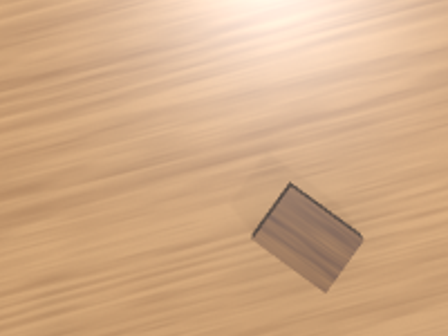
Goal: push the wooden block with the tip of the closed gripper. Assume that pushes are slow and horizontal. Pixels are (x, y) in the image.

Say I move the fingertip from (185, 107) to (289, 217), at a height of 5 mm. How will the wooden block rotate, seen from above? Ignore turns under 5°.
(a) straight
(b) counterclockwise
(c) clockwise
a
